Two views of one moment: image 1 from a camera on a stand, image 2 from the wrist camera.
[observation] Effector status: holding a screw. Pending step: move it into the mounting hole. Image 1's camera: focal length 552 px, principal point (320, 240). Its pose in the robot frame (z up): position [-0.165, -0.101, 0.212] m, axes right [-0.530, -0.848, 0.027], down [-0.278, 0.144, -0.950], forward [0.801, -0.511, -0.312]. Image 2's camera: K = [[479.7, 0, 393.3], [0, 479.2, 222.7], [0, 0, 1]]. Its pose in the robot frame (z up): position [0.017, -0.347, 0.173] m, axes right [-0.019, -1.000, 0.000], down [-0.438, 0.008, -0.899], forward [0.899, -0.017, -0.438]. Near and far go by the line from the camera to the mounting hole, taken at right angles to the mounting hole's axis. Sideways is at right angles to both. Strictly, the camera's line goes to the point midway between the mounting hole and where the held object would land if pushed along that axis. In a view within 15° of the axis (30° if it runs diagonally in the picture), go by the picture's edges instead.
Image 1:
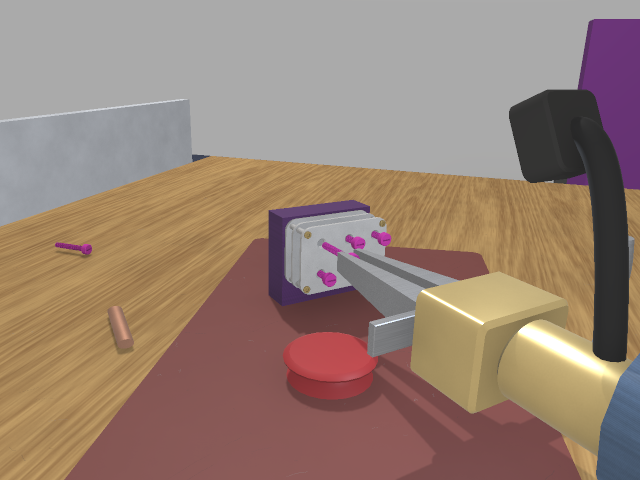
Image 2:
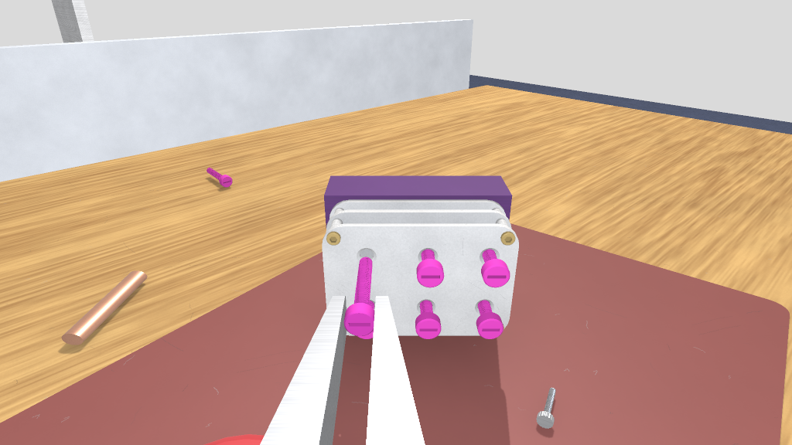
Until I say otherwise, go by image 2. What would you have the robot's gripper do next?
It's lined up and straight, so guide it straight in.
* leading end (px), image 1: (324, 245)
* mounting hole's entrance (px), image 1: (321, 243)
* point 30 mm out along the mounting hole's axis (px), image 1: (341, 254)
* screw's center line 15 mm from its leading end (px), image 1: (334, 250)
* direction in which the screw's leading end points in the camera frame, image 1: [-0.51, -0.28, 0.81]
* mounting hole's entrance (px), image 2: (366, 256)
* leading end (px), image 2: (365, 262)
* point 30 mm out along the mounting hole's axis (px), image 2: (362, 295)
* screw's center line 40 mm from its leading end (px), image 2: (360, 318)
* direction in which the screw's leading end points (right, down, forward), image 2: [0.00, -0.44, 0.90]
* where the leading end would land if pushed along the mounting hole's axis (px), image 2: (366, 256)
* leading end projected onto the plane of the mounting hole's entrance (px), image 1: (321, 243)

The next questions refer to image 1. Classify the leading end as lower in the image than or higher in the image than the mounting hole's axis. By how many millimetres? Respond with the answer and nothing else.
lower, 0.1 mm
